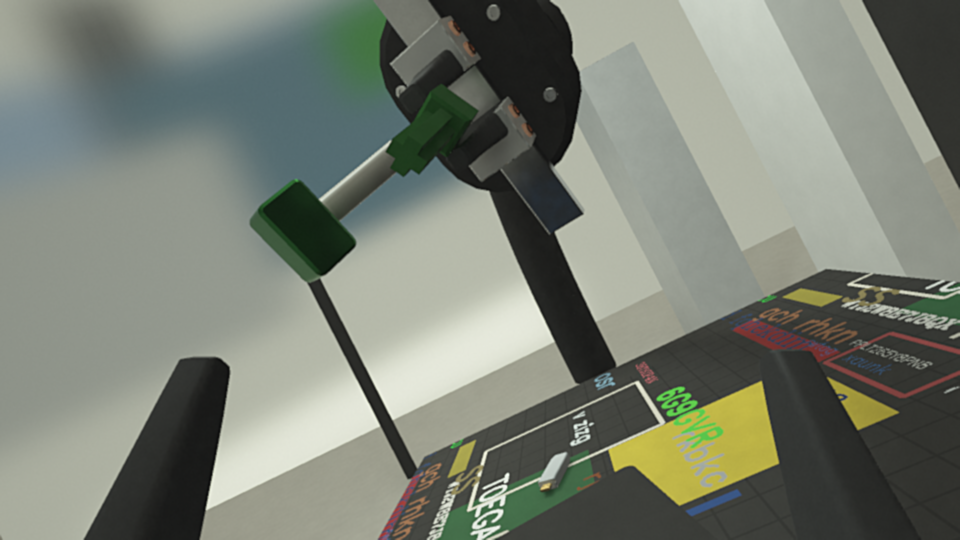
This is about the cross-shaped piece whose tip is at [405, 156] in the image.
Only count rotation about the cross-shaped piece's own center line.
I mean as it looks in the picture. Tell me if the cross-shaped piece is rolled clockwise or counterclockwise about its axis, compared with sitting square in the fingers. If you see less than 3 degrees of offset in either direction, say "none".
Counterclockwise

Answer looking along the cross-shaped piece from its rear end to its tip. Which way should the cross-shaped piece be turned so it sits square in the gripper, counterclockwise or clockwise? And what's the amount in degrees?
19 degrees counterclockwise

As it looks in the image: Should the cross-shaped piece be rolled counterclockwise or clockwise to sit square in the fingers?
Clockwise
